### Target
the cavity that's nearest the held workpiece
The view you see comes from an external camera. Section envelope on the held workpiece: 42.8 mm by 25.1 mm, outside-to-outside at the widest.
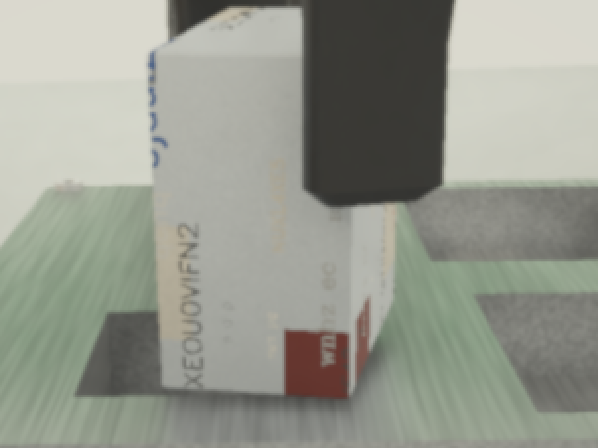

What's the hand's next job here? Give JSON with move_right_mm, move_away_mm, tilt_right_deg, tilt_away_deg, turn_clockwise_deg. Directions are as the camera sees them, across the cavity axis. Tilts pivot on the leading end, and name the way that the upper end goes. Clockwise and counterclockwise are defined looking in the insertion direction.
{"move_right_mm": -14.5, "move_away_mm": 4.3, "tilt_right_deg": 0, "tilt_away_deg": 4, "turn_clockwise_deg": -12}
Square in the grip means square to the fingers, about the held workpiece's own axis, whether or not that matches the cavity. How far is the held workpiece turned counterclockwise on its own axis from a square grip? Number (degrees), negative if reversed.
-31
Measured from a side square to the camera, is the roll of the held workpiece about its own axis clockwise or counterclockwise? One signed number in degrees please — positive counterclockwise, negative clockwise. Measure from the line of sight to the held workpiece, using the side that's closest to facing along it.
-11
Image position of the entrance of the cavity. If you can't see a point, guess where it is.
(186, 348)
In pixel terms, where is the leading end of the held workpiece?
(286, 341)
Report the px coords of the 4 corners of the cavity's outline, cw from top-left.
(107, 311), (280, 309), (283, 394), (73, 396)
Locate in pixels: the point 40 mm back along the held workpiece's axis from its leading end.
(284, 50)
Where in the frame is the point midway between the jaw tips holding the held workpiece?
(294, 170)
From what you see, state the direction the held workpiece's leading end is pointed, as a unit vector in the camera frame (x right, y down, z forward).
[0.02, 0.89, 0.45]
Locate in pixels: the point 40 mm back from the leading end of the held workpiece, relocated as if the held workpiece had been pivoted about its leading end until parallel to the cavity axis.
(285, 48)
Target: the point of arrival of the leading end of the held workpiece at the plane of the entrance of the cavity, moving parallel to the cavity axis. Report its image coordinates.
(286, 355)
